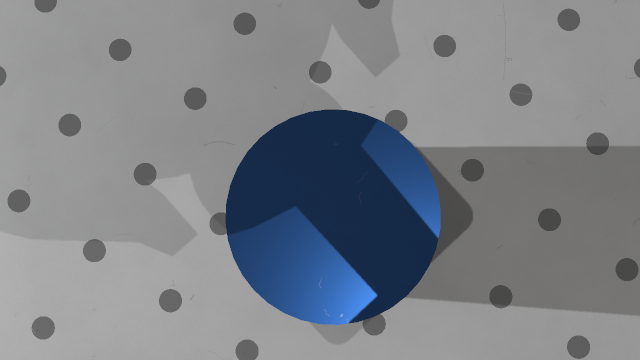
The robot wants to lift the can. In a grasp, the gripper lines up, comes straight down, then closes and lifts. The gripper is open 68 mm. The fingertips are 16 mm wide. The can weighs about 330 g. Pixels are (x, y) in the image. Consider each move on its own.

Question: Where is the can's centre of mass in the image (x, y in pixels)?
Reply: (330, 217)

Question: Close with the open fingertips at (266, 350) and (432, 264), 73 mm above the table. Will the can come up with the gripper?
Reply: No

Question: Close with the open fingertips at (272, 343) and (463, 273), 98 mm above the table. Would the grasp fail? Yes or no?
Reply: Yes
